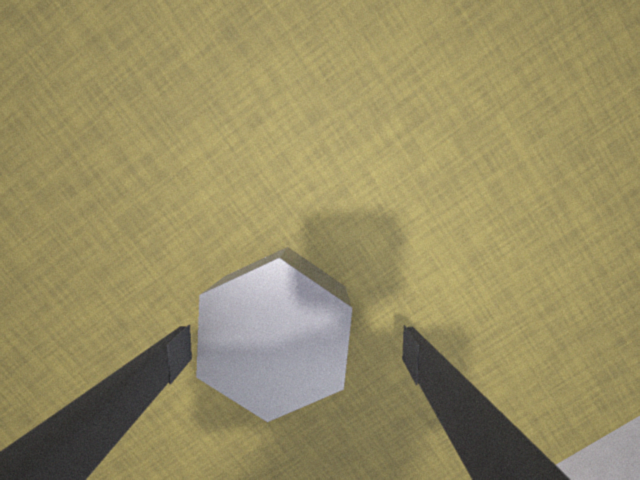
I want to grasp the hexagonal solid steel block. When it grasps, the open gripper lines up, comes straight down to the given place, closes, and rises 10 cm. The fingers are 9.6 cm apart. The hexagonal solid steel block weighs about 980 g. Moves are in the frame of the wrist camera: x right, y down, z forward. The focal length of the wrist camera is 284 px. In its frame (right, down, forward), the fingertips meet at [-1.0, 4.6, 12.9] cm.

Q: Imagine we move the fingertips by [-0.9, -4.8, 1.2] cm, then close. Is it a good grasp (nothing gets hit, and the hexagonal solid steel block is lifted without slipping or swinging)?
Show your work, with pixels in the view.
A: Open fingertips: [184, 236] and [377, 237]
Their height above the table: 1.1 cm
Way in: clear.
The fingers overlap it by 2.2 cm from their tips.
They only catch its edge, so the first finger pushes it aside.
Answer: No

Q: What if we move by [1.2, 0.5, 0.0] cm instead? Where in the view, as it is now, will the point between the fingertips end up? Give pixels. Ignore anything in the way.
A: [322, 352]

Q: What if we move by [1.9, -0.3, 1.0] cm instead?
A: [338, 327]
